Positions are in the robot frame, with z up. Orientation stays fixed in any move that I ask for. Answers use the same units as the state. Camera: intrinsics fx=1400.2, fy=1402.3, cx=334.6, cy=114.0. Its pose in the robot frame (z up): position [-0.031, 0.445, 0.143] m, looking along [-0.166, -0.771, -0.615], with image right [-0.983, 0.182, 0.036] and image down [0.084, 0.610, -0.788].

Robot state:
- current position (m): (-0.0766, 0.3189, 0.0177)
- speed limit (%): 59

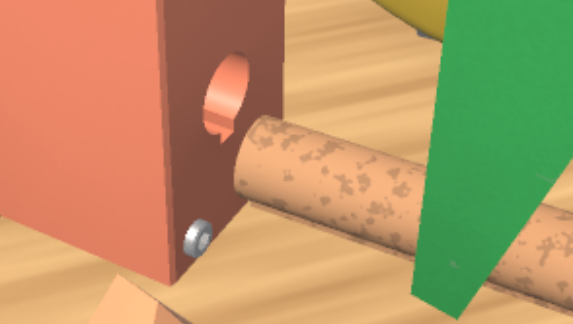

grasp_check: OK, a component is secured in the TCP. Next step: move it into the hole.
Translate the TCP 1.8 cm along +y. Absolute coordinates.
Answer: (-0.0766, 0.3369, 0.0177)
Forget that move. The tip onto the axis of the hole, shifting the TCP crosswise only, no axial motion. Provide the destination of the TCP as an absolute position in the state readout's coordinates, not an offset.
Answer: (-0.0799, 0.3147, 0.0221)
